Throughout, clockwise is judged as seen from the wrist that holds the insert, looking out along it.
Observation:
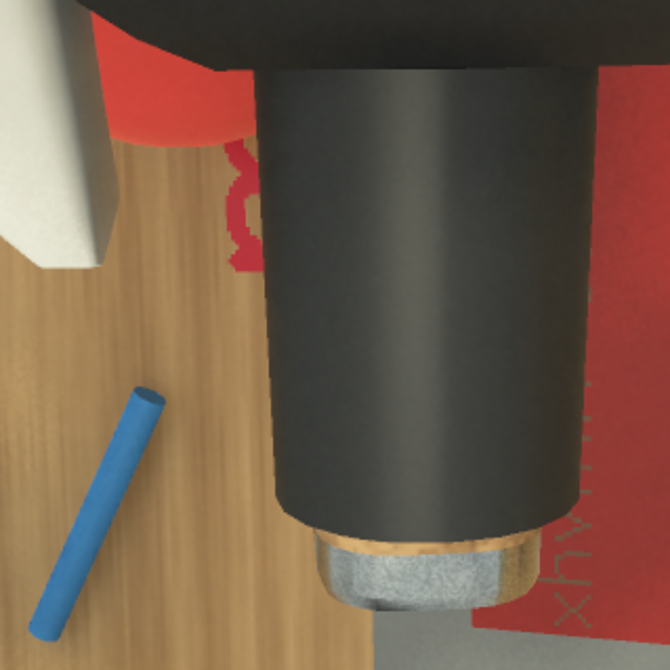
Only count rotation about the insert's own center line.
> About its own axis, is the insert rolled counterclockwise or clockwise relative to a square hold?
counterclockwise
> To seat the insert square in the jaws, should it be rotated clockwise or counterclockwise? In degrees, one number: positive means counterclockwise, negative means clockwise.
-6
